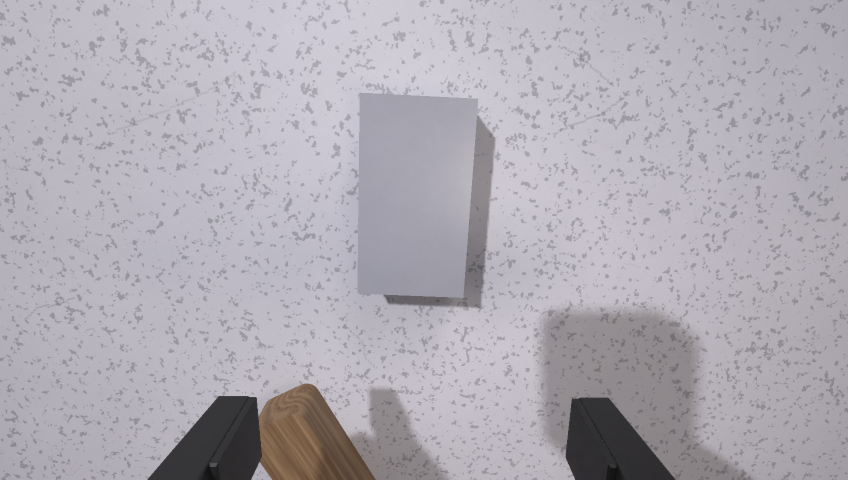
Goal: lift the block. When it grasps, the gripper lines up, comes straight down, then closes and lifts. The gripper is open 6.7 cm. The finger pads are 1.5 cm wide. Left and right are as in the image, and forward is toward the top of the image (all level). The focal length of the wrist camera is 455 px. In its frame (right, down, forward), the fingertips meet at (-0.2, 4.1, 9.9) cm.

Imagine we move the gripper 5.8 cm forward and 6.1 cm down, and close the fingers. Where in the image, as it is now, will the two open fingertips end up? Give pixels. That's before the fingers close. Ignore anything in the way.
(307, 139) and (520, 142)

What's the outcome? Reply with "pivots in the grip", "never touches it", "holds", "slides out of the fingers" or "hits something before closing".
holds

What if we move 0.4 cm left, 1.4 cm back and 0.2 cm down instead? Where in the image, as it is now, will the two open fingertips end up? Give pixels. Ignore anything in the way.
(249, 474) and (542, 474)

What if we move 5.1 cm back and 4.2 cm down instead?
(316, 477) and (516, 477)

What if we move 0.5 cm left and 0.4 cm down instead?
(245, 414) and (542, 416)

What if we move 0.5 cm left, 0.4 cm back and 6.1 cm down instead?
(305, 320) and (496, 322)
